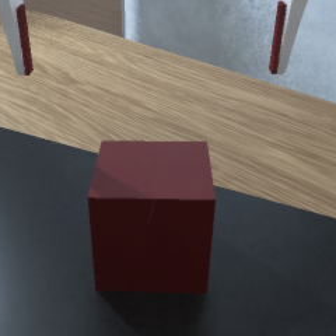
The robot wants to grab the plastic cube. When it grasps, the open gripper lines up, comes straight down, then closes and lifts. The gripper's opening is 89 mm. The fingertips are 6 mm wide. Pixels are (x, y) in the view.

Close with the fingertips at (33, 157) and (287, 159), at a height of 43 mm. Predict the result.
The fingers miss it, and close on air.
